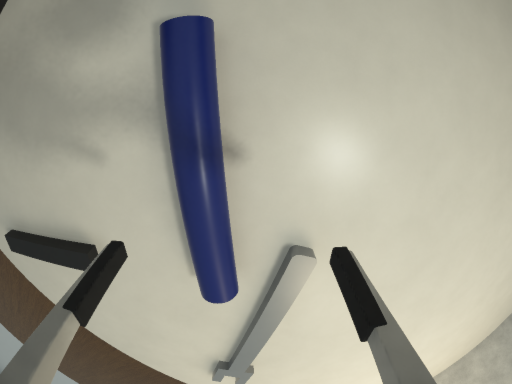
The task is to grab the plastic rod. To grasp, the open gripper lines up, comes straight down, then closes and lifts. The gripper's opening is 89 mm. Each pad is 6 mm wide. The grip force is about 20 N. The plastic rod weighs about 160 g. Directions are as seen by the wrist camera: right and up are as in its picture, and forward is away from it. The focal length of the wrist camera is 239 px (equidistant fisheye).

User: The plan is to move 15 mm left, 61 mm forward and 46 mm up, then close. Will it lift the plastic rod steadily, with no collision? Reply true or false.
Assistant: true
